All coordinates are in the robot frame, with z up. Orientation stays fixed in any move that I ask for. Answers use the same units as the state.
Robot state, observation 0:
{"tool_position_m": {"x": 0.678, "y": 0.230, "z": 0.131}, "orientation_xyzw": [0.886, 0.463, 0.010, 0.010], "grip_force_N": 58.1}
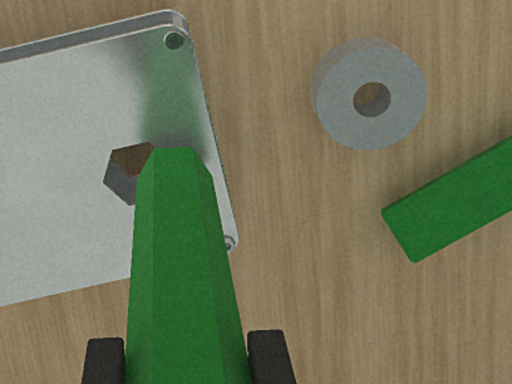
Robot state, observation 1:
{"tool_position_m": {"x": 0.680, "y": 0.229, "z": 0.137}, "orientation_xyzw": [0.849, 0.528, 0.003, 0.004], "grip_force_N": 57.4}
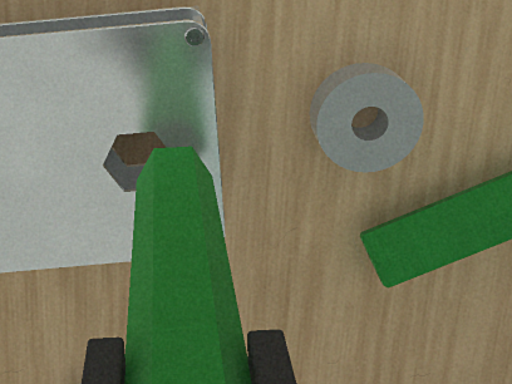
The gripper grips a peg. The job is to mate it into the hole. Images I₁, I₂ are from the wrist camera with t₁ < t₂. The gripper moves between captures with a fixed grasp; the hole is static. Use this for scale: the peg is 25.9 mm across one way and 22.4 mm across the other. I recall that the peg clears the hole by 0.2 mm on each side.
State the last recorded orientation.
[0.849, 0.528, 0.003, 0.004]
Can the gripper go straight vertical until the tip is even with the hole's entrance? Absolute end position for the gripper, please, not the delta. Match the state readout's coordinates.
{"x": 0.680, "y": 0.229, "z": 0.126}
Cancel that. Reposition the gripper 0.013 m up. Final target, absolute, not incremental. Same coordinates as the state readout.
{"x": 0.680, "y": 0.229, "z": 0.150}
